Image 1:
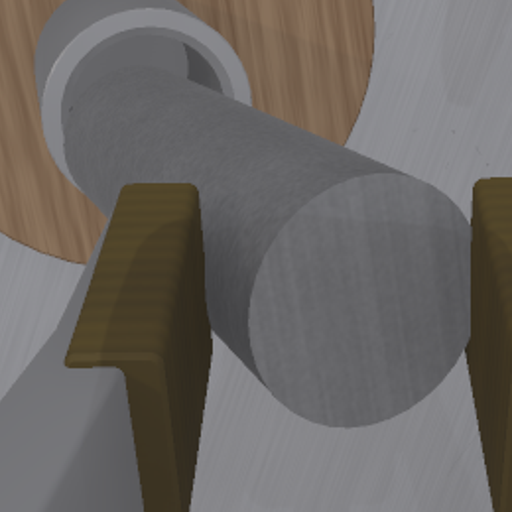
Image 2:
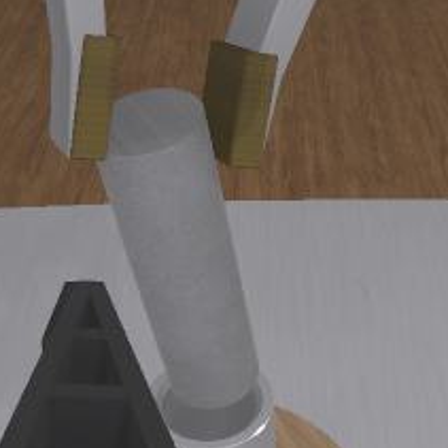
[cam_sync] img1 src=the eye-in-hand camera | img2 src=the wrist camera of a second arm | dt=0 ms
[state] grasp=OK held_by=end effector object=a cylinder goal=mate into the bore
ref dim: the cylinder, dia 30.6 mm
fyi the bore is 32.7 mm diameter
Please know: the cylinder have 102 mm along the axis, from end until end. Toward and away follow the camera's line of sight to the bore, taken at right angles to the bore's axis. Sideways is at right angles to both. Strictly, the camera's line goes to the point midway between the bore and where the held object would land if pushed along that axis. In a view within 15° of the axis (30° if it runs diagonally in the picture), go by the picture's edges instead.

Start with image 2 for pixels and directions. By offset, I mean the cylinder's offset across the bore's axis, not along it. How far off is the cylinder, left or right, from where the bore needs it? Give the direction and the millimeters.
3 mm right

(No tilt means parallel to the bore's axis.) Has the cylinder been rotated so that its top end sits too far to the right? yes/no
no

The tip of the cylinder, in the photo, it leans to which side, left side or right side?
right

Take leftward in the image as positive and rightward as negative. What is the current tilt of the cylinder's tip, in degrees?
-7°

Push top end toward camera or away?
away

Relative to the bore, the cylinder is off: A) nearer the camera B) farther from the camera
B
